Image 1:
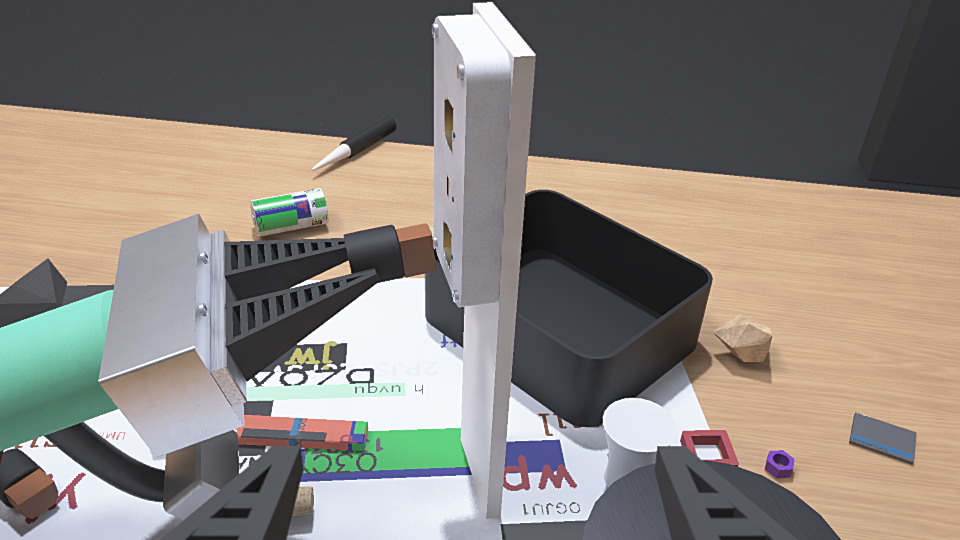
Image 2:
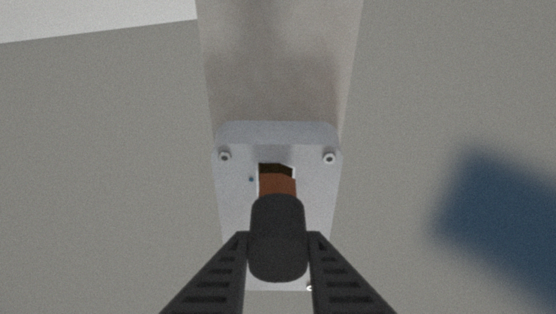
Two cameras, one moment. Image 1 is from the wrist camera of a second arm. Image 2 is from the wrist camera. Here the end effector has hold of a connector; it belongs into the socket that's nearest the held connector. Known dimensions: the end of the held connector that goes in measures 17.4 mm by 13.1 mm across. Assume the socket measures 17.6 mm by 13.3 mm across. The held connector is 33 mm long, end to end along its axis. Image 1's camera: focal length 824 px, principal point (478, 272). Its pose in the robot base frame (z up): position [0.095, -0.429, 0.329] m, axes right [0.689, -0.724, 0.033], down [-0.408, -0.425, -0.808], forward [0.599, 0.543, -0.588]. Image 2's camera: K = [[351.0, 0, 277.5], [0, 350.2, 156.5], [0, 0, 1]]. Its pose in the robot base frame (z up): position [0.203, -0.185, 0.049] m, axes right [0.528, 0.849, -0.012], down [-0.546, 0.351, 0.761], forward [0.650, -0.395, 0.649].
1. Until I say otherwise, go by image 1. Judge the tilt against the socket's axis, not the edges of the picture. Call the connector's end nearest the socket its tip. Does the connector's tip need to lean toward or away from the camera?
It needs to lean away from the camera.
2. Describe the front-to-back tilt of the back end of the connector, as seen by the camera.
Leaning away from the camera
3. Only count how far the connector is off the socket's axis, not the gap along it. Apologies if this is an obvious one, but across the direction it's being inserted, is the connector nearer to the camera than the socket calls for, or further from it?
further
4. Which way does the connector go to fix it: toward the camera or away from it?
Toward the camera, 0.7 mm.
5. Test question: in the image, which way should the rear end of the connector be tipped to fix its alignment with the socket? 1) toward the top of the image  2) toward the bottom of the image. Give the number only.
1
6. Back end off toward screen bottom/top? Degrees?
Toward screen bottom, 5°
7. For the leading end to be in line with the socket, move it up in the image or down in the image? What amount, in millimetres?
down, 0.6 mm
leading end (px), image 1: (431, 244)
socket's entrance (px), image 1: (447, 243)
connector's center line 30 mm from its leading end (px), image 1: (356, 259)
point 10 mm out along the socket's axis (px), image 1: (422, 246)
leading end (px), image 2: (277, 191)
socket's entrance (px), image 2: (275, 179)
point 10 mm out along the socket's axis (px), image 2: (275, 198)
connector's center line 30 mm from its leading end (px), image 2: (278, 253)
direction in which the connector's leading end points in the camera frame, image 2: [0.00, -0.56, 0.83]
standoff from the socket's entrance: 6.3 mm
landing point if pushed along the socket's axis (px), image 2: (277, 179)
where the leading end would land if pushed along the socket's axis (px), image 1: (446, 242)
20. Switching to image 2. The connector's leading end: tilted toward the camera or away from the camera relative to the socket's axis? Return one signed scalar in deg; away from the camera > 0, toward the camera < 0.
6
